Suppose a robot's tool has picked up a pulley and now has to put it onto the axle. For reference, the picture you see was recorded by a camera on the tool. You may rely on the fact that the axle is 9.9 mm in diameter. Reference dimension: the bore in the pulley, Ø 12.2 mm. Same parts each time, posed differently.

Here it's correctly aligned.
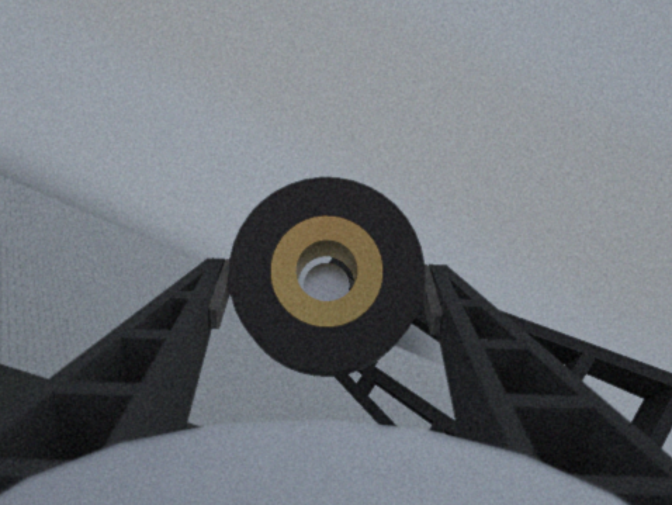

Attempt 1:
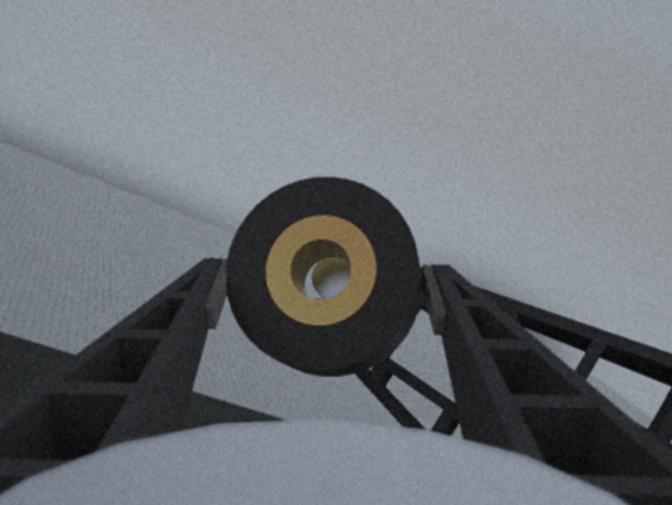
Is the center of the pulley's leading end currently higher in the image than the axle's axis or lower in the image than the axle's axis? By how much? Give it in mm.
2 mm lower
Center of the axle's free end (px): (333, 277)
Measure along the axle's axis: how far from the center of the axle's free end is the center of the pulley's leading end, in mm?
Unclear from nearly end-on: probably 0 to 9 mm. A side view would help.

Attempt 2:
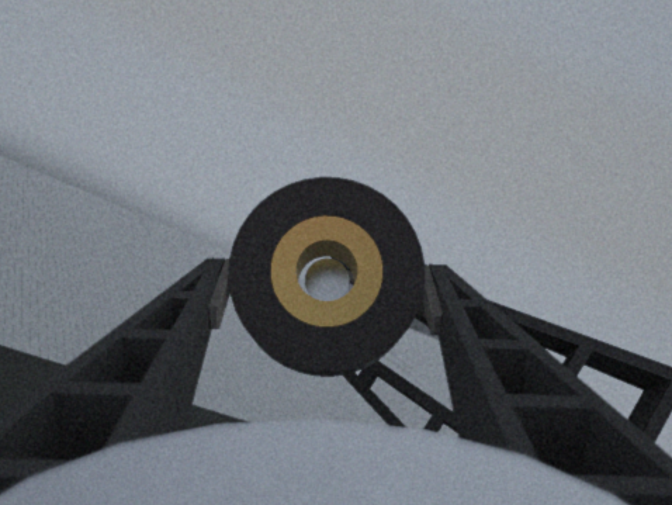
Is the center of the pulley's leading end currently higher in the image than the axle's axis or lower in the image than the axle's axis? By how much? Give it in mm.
2 mm lower
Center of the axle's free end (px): (326, 280)
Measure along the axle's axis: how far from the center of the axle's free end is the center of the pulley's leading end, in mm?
Unclear from nearly end-on: probably 0 to 9 mm. A side view would help.

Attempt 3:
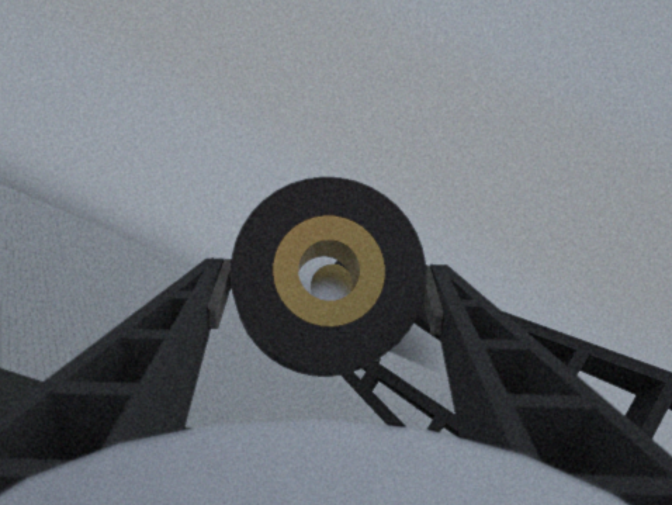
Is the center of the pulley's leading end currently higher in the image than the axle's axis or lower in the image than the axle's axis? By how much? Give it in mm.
2 mm lower
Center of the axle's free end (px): (332, 285)
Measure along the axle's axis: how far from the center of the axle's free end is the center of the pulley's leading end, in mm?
Unclear from nearly end-on: probably 0 to 13 mm. A side view would help.
